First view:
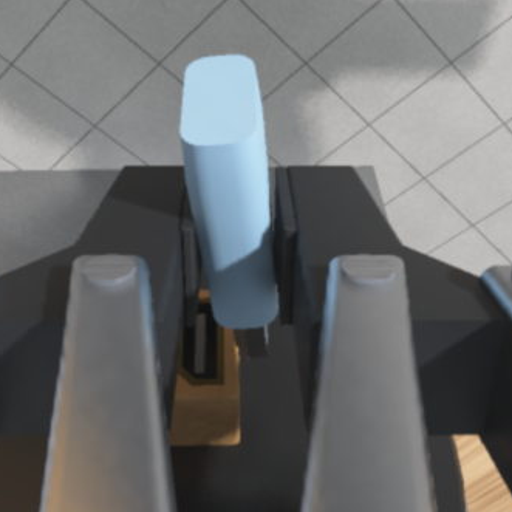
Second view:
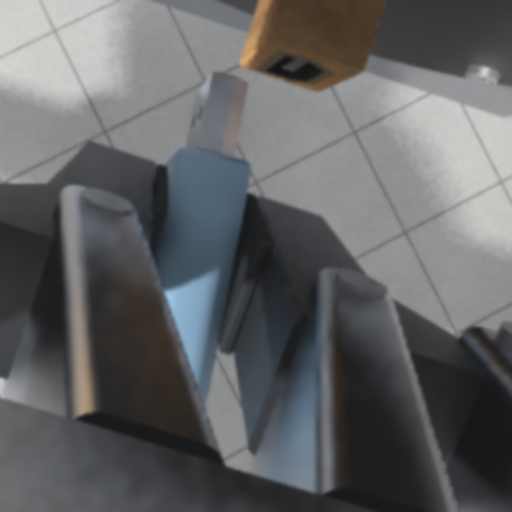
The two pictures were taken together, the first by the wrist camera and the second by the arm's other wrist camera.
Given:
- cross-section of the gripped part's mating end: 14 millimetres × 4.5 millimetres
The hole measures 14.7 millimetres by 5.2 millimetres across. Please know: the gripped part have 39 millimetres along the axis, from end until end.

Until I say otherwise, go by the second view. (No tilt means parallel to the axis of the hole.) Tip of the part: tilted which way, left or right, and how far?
6° to the left
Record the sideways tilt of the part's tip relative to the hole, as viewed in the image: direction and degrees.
Left, 6°
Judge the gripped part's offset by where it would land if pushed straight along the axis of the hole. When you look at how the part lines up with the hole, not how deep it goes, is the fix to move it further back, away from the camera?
Yes
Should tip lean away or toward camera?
toward
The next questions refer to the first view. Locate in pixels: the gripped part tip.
(251, 318)
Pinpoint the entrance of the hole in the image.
(199, 339)
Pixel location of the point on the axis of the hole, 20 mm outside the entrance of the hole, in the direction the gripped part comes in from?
(194, 241)
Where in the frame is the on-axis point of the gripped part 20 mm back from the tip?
(237, 223)
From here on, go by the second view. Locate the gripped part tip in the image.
(222, 86)
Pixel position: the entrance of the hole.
(295, 70)
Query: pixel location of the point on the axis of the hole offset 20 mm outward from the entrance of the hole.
(245, 231)
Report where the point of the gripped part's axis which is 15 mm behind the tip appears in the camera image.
(197, 211)
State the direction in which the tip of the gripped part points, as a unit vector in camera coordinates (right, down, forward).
[0.20, -0.97, 0.16]
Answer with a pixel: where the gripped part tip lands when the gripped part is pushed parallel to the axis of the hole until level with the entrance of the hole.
(234, 49)
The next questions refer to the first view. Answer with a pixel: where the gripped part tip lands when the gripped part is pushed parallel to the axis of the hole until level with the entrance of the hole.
(250, 338)
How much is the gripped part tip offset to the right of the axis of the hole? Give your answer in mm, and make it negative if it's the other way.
+8
